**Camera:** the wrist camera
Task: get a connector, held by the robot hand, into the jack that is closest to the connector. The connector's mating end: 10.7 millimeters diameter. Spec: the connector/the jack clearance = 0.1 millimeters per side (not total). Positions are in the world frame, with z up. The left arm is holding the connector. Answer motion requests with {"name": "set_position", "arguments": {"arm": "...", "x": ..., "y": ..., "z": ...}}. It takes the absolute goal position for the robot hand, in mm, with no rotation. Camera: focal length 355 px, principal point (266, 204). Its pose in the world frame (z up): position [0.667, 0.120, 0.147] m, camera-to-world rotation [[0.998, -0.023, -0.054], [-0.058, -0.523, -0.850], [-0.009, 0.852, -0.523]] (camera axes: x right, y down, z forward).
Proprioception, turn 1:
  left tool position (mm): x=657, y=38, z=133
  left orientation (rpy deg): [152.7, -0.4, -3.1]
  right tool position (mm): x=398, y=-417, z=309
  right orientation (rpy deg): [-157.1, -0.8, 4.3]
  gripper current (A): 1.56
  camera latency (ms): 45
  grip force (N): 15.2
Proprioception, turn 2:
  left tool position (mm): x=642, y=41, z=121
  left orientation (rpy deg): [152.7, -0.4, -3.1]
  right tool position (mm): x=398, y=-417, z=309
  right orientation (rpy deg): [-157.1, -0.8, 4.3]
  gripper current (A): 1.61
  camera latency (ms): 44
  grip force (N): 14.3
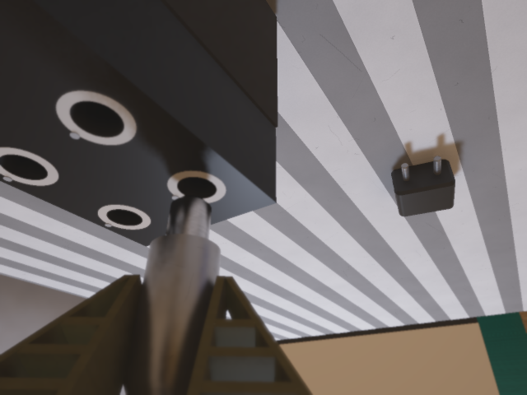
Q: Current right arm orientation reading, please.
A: [-157.1, -0.8, 4.3]
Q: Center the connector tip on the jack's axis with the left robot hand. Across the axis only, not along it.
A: {"name": "set_position", "arguments": {"arm": "left", "x": 643, "y": 41, "z": 121}}
